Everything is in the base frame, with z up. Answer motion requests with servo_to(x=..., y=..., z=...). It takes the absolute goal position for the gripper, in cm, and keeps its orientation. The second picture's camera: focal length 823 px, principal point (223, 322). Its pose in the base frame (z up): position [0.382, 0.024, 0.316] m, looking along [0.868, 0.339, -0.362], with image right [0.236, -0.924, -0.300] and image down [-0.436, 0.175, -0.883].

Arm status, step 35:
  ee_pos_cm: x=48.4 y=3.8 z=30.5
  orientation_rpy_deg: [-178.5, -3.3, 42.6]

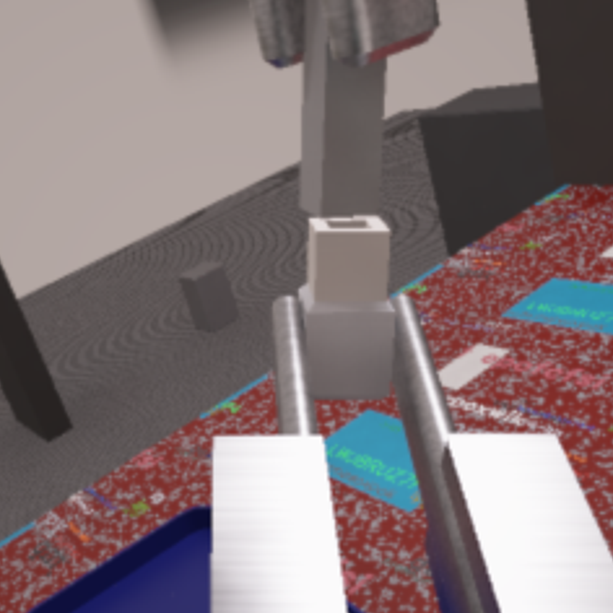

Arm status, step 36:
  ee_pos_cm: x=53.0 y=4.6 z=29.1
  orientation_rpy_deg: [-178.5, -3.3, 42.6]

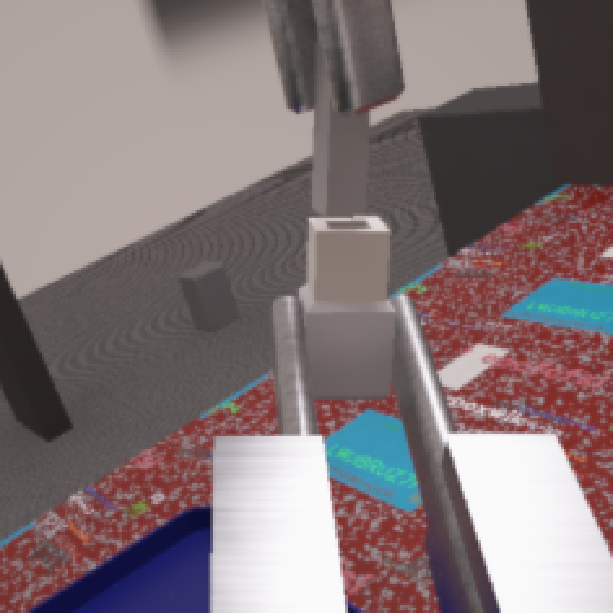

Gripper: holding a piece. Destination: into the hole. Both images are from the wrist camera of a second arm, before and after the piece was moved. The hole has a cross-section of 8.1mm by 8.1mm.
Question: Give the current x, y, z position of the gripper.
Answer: x=53.0 y=4.6 z=29.1

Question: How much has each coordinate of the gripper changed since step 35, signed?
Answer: x=4.6 y=0.8 z=-1.4
